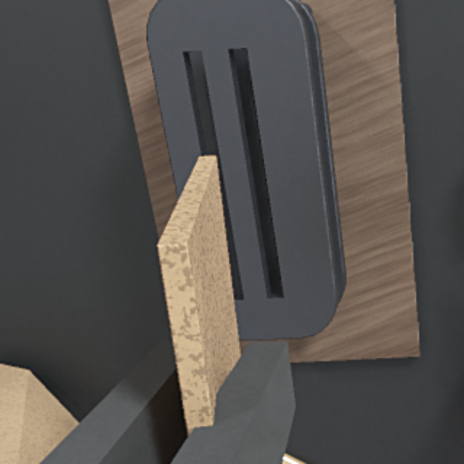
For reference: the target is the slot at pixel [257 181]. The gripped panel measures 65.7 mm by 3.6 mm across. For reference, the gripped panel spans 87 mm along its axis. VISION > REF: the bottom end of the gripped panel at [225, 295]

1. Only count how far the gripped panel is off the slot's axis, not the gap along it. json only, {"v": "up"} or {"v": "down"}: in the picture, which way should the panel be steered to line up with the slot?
{"v": "up"}

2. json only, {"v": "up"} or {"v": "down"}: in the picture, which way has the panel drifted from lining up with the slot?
{"v": "down"}

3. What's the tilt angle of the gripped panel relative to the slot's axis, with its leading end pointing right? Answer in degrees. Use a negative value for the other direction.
-13.0

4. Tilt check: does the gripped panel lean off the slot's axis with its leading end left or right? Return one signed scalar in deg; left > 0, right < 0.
13.0

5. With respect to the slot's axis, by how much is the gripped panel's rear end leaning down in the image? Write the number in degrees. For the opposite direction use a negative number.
0.1

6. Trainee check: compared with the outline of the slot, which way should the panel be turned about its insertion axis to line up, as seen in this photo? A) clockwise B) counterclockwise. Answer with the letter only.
B

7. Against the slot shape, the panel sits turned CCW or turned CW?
CW

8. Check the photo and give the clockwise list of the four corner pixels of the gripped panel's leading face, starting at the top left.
[199, 156], [216, 155], [248, 415], [233, 416]

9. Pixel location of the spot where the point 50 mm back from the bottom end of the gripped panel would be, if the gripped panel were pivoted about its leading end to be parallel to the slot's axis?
[154, 374]

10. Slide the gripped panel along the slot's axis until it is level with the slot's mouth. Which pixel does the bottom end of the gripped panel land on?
[259, 257]
